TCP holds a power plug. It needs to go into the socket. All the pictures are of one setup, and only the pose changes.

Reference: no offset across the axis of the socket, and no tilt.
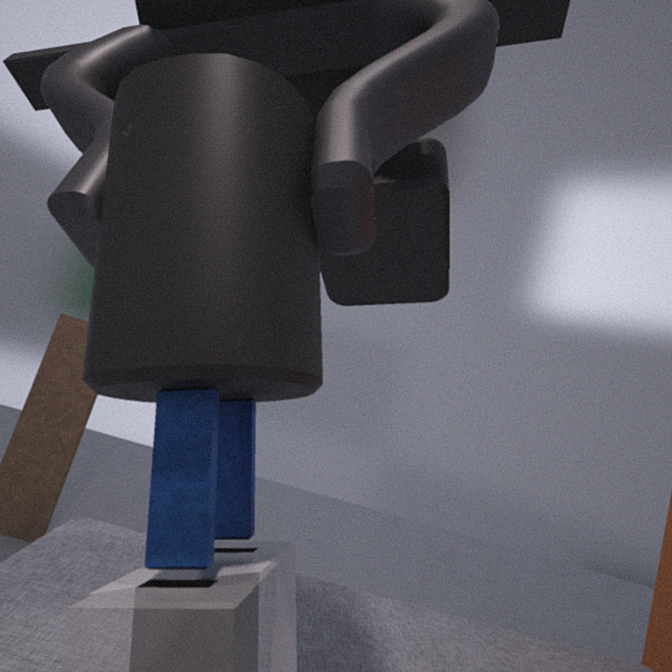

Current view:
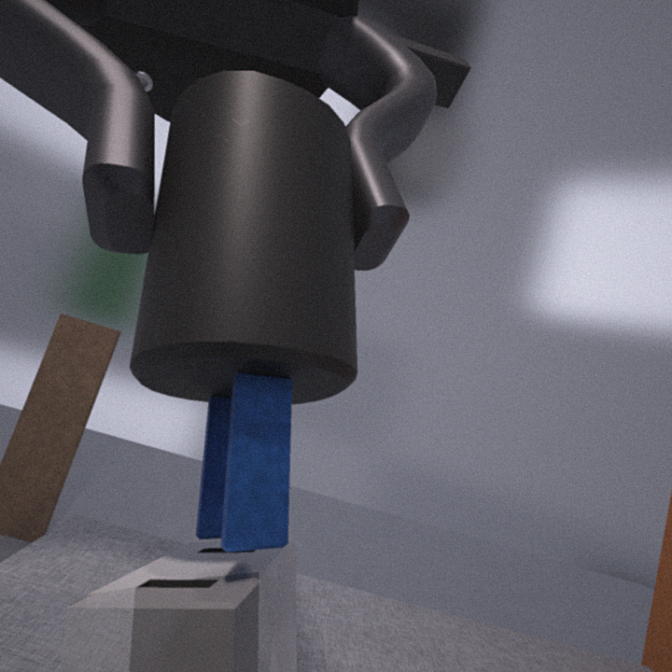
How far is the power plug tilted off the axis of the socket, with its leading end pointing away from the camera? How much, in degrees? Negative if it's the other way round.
-5
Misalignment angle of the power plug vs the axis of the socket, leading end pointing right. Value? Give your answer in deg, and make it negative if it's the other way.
-3
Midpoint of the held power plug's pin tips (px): (237, 543)
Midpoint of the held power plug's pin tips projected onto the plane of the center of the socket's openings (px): (236, 565)

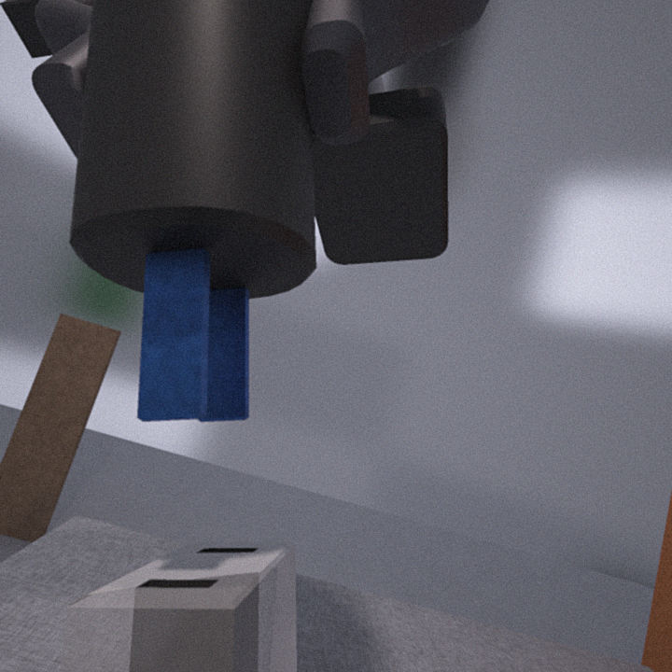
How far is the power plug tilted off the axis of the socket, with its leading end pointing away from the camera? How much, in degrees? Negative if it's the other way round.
+2
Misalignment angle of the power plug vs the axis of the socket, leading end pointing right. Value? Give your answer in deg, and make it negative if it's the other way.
+1
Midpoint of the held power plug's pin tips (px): (200, 420)
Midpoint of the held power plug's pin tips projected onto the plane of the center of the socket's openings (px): (194, 575)

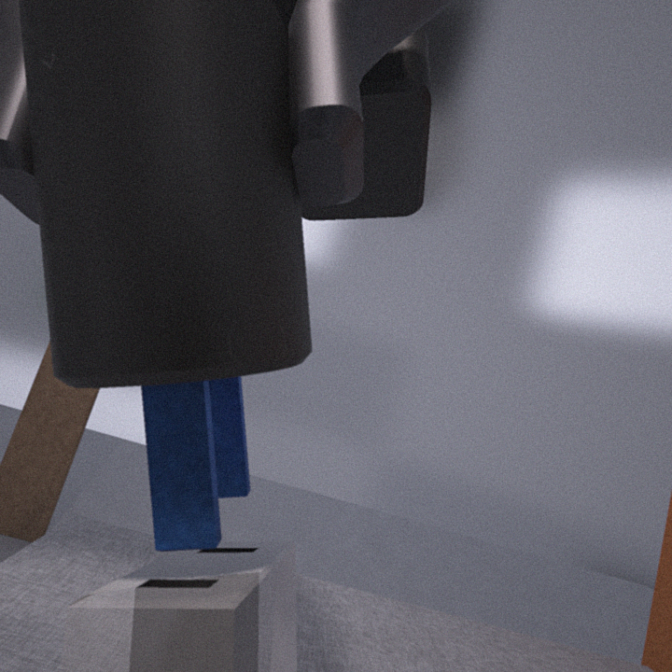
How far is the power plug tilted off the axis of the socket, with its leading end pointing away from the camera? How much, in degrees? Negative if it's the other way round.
+15
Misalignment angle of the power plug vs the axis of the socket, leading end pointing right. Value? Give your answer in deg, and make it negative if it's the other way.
+7
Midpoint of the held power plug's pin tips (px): (210, 519)
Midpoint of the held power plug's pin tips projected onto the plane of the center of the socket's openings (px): (208, 560)

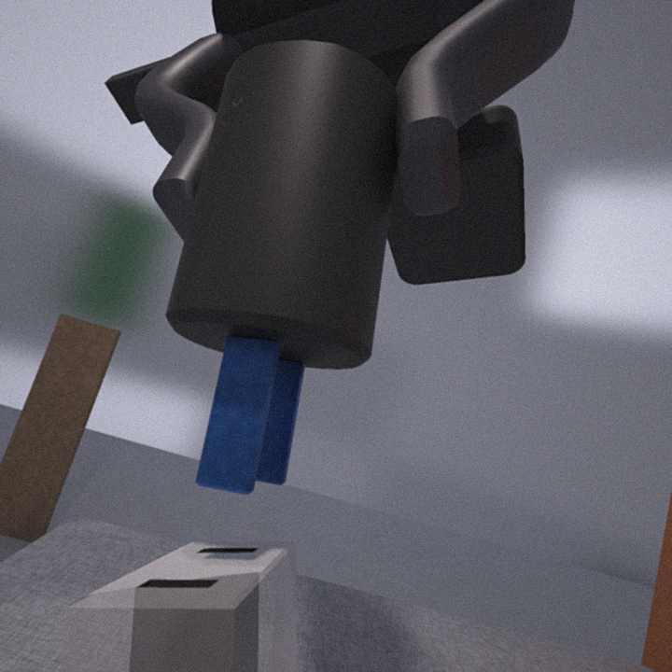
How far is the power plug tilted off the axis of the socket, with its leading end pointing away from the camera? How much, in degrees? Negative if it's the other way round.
+3
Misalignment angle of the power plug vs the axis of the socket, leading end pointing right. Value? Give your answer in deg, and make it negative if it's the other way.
-10
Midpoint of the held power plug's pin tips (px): (245, 485)
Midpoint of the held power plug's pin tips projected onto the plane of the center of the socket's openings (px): (243, 554)

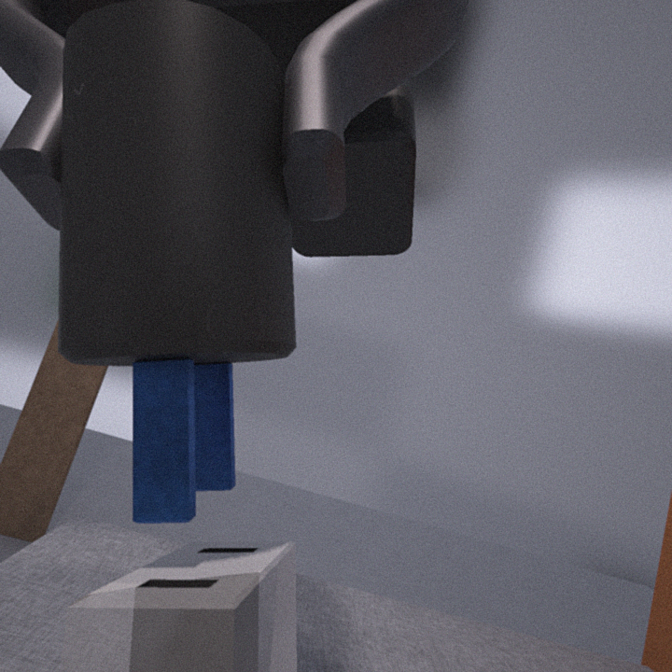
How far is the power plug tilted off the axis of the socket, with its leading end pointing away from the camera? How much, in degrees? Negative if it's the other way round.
+8
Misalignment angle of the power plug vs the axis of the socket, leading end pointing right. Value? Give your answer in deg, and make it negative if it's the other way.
+3
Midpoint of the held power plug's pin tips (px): (190, 504)
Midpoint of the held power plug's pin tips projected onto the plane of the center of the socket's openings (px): (188, 557)

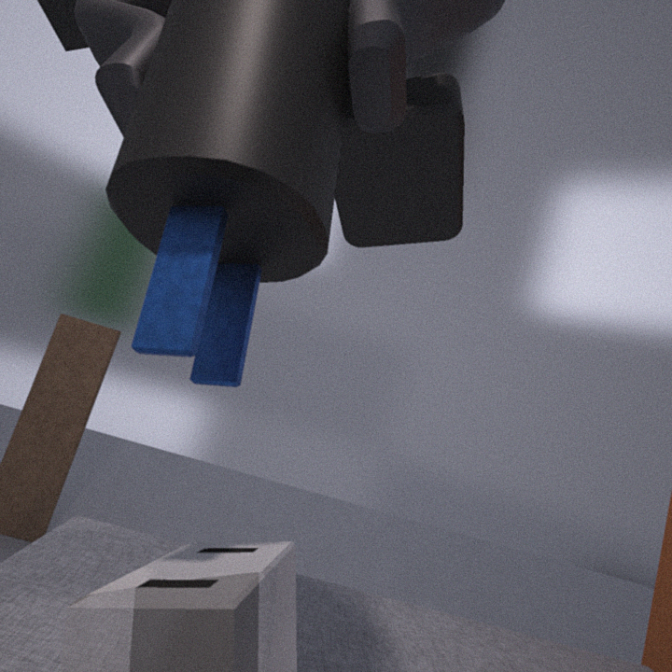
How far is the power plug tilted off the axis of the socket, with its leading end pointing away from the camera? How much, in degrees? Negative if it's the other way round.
-3
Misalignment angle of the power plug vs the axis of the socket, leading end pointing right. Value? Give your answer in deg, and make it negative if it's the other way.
-9
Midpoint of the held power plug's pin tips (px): (192, 371)
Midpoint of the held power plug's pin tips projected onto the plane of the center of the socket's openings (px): (181, 576)

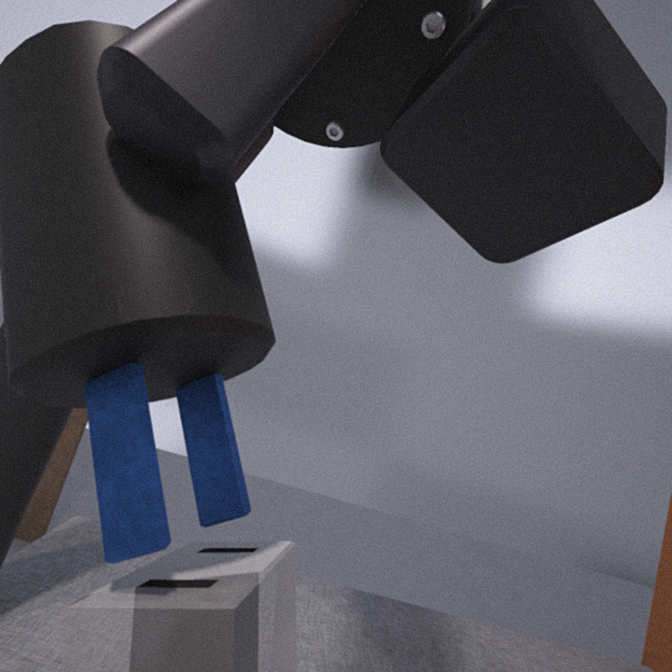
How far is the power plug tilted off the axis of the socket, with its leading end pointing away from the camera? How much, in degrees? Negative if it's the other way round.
-6
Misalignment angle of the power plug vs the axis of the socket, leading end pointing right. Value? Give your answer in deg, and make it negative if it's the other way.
+13
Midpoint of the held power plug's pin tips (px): (188, 536)
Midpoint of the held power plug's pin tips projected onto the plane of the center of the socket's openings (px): (186, 577)
